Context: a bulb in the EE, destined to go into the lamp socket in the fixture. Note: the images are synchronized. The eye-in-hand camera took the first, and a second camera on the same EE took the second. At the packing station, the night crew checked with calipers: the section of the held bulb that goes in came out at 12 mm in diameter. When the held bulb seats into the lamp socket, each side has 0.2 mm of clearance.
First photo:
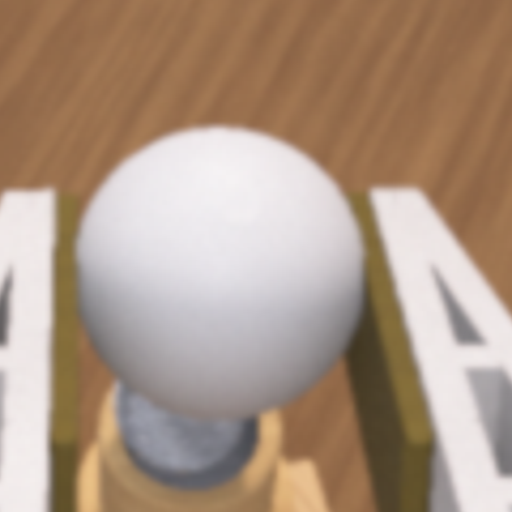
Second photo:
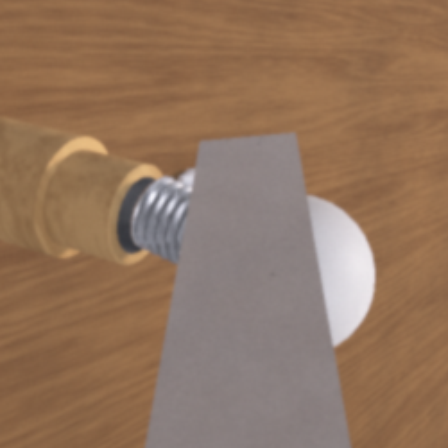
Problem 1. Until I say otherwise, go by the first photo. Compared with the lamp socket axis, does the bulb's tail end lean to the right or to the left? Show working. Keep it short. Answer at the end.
Leading end at (178, 410)
30 mm back along its center line: (226, 249)
If it were straight, that would be at (189, 217)
The difference has a component of 38.3 px to the right
At about 13.02 px/mm, that's 38.3 / 13.02 = 2.9 mm
Its tail end leans asin(2.9 / 30) = 6° that way, so its leading end points to the left
Answer: right
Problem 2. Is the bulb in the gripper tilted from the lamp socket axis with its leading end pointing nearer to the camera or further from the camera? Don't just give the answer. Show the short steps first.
If it were straight, the bulb would be seen about 30° from end-on
It's seen about 25° from end-on
Its tail end leans 30 - 25 = 5° nearer to the camera, so its leading end points further from the camera
Answer: further
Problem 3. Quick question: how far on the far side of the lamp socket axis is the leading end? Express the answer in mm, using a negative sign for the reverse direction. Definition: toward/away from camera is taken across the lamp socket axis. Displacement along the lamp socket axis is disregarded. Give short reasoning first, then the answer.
The first photo: leading end at (178, 410), lamp socket at (190, 427)
The second photo: leading end at (153, 211), lamp socket at (140, 215)
Let g be the gap along the axis, d the offset away from the first photo's camera, and s the offset to the right in the first photo
s ≈ -1.1 mm
In the first photo it looks 1.4 mm out along the axis: 0.49 g + 0.87 d = 1.4
In the second photo it looks 1.7 mm out along the axis: 0.84 g + 0.42 d + 0.33 s = 1.7
Solving: g = 2.3 mm, d = 0.3 mm
Answer: +0.3
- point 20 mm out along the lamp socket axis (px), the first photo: (198, 306)
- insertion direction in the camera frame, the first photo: [0.00, 0.61, 0.79]
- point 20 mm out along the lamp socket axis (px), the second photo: (251, 245)
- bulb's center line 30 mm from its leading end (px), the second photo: (318, 284)
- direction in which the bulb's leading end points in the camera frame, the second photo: [-0.82, -0.27, 0.51]
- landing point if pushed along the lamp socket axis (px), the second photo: (140, 208)
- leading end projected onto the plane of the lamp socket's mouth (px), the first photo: (177, 424)
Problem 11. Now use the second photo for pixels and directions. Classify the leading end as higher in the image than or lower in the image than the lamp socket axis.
higher
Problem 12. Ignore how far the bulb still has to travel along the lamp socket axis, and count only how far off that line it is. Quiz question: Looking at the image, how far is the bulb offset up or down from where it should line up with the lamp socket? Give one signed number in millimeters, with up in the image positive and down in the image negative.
+1.1 mm
